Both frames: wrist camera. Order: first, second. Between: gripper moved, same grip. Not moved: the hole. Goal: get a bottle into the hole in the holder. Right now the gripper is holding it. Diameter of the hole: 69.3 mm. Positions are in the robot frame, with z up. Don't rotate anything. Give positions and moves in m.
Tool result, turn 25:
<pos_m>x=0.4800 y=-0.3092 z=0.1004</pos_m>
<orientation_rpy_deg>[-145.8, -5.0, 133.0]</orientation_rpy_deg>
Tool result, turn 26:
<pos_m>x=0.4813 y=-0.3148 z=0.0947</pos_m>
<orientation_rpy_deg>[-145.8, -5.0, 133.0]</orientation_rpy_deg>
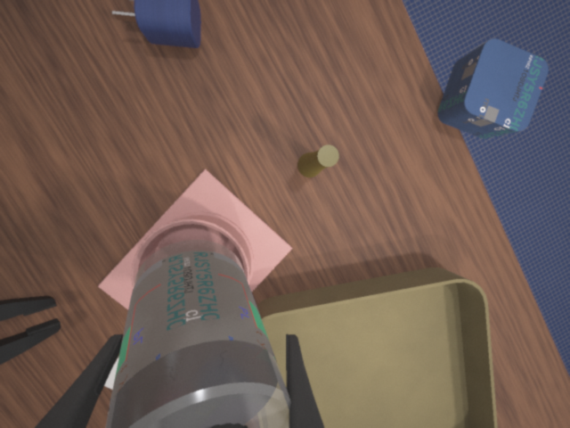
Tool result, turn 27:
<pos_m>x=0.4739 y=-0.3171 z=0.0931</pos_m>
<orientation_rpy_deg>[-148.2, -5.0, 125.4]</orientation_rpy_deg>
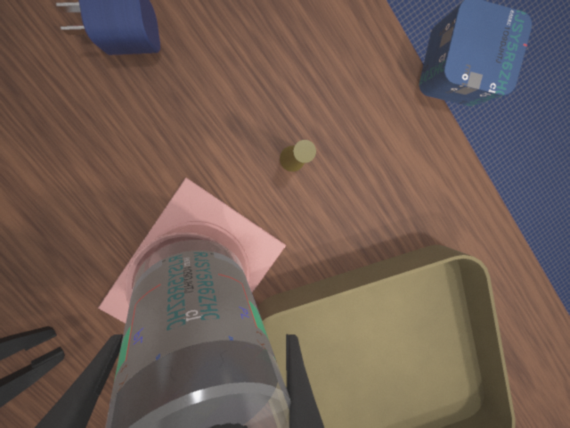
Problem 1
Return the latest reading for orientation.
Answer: [-148.2, -5.0, 125.4]
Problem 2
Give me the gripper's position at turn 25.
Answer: x=0.4800 y=-0.3092 z=0.1004
